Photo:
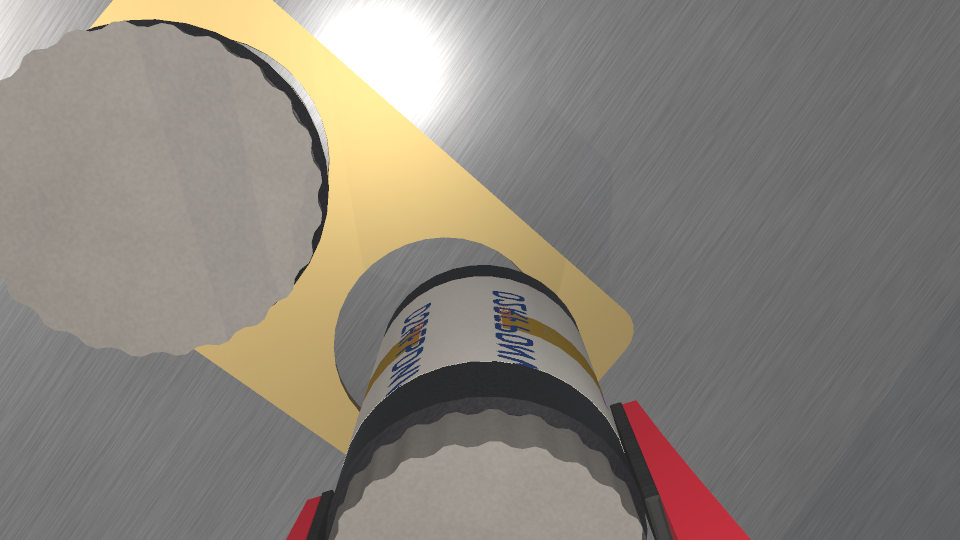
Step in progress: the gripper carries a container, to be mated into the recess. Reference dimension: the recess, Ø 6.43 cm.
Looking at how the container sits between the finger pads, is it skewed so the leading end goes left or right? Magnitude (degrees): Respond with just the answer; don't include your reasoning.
0 degrees
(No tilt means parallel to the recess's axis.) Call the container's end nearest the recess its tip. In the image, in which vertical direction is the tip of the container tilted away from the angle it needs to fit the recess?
Up
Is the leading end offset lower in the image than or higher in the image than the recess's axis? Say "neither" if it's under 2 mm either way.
Lower
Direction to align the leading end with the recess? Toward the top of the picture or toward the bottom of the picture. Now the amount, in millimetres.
4 mm up
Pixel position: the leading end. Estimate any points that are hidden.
[482, 360]
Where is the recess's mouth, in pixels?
[442, 343]
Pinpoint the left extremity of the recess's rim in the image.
[334, 350]
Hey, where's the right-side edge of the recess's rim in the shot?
[545, 336]
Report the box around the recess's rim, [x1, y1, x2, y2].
[334, 237, 545, 443]
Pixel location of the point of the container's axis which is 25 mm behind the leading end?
[483, 395]
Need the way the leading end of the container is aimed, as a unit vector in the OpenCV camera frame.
[-0.02, -0.26, 0.96]
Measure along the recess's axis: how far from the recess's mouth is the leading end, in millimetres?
7 mm
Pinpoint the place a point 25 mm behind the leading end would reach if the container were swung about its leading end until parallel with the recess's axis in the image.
[502, 390]
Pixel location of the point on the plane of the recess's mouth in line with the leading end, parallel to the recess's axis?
[477, 353]
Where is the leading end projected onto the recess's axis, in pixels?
[446, 350]
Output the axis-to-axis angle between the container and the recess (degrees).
12
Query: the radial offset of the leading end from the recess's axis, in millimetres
11
